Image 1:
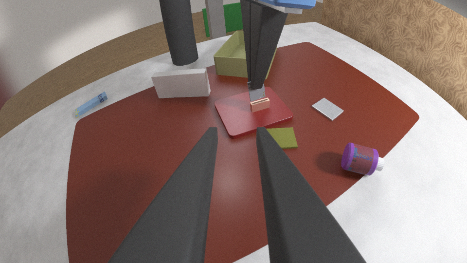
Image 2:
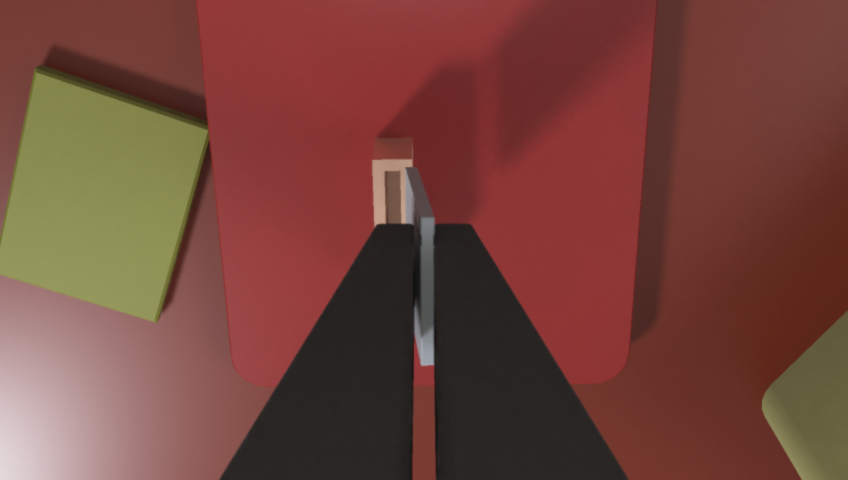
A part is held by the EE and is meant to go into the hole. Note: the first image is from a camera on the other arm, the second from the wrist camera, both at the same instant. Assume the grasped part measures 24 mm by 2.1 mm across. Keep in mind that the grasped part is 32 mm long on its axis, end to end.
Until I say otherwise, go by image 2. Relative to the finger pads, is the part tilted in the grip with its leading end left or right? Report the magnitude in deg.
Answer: 5° left

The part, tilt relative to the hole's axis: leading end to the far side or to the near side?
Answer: far side

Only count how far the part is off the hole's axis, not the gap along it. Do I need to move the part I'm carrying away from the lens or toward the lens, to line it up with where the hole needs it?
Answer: I need to move it away from the lens.

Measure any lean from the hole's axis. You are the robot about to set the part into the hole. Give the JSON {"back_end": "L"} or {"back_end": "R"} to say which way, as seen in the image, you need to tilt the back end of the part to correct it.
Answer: {"back_end": "L"}

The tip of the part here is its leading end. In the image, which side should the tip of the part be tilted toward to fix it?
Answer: Right
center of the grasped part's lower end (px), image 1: (257, 98)
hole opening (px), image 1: (260, 101)
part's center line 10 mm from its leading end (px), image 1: (257, 93)
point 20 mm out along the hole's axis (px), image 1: (260, 90)
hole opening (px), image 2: (393, 234)
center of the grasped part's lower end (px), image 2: (411, 230)
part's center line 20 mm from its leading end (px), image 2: (420, 267)
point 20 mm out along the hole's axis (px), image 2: (390, 279)
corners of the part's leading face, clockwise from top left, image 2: (405, 166), (416, 166), (417, 291), (406, 292)
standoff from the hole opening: 3 mm
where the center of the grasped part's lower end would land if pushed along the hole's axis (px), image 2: (411, 224)
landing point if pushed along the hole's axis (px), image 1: (257, 100)
